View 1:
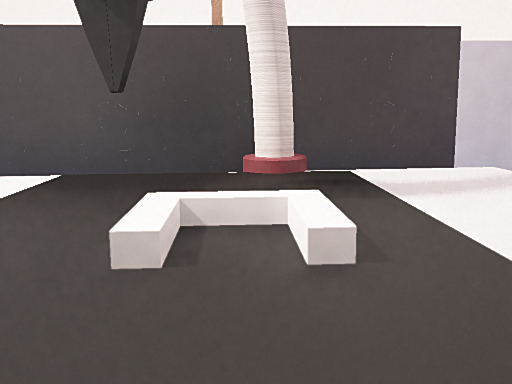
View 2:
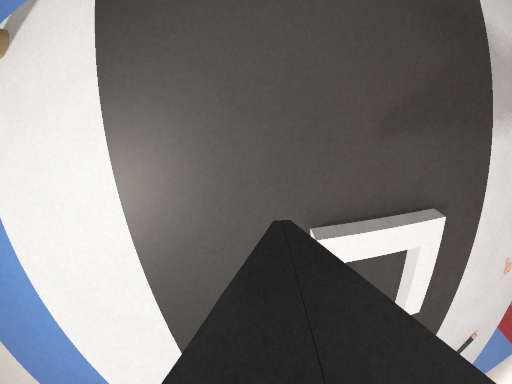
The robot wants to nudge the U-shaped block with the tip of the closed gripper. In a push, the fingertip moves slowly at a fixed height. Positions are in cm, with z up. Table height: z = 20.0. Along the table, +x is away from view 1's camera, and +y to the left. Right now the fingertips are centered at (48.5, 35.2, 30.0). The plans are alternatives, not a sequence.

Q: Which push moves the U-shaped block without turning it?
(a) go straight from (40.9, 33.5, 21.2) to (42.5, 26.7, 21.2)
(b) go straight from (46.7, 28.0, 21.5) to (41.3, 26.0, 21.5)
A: (b)

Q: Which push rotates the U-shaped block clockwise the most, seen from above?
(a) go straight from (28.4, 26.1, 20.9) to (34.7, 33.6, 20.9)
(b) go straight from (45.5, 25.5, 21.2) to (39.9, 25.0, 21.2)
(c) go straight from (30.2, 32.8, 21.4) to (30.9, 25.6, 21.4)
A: (a)

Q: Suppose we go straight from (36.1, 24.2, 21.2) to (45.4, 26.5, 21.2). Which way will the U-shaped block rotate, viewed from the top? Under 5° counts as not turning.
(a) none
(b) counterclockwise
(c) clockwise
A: a

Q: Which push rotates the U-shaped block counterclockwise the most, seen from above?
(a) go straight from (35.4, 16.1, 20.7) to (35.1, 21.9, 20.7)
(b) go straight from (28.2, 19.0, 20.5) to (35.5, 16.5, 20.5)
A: (b)
